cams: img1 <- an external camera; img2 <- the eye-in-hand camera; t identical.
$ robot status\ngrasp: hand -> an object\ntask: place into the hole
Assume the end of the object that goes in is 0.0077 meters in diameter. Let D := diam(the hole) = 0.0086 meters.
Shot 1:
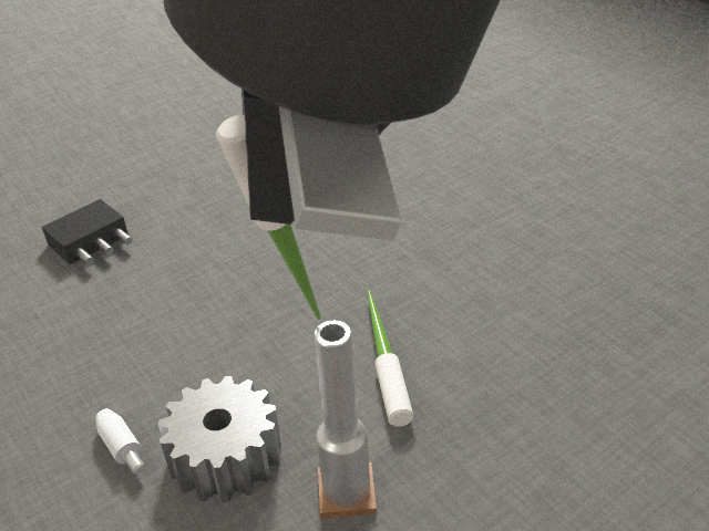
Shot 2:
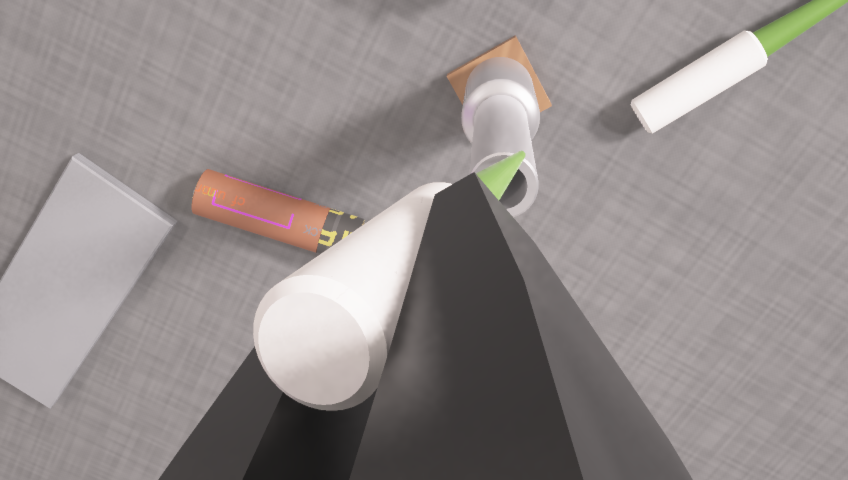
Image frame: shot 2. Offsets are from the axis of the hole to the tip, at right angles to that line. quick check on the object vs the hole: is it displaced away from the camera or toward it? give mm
toward the camera, 6.1 mm
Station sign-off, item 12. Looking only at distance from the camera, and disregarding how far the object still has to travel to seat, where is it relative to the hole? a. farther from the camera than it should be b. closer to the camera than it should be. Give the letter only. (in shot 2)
b
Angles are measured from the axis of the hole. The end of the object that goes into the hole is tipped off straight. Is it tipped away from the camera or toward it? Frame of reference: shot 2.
away
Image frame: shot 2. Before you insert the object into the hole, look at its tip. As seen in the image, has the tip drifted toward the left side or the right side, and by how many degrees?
The right side, 12 degrees
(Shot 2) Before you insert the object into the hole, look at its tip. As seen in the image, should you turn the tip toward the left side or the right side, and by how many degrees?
The left side, 12 degrees
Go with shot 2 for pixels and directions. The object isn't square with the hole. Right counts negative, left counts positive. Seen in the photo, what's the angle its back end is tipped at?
12°
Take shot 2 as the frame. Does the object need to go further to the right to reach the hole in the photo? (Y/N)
N
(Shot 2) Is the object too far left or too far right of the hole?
right
